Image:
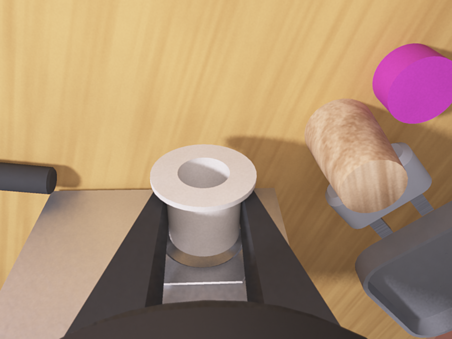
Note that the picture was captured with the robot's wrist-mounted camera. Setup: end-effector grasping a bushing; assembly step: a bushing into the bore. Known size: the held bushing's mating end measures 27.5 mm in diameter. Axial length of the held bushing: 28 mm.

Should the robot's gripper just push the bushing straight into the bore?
Yes. It's lined up and straight, so guide it straight in.

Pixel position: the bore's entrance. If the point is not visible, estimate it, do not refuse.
(202,234)

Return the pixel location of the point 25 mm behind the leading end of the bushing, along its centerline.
(203,178)

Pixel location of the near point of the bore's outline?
(203,265)

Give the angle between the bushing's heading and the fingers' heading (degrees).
89.6 degrees

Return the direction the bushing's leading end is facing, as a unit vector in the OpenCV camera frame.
[-0.03, 0.82, 0.58]

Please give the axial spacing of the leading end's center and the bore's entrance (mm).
3.9 mm

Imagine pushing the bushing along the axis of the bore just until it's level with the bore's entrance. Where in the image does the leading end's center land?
(204,236)
